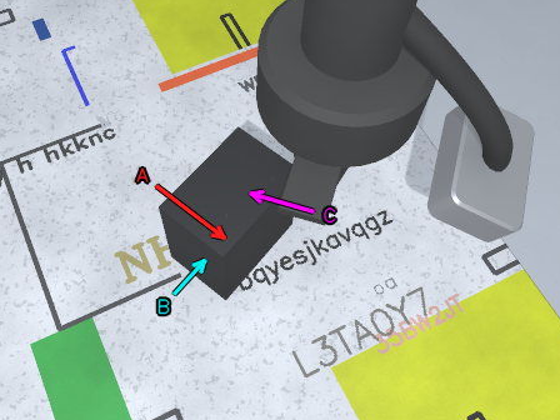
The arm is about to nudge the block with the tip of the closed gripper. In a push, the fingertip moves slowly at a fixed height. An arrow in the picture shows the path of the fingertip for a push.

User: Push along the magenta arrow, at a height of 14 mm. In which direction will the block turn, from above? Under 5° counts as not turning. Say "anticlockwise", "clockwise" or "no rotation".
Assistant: anticlockwise
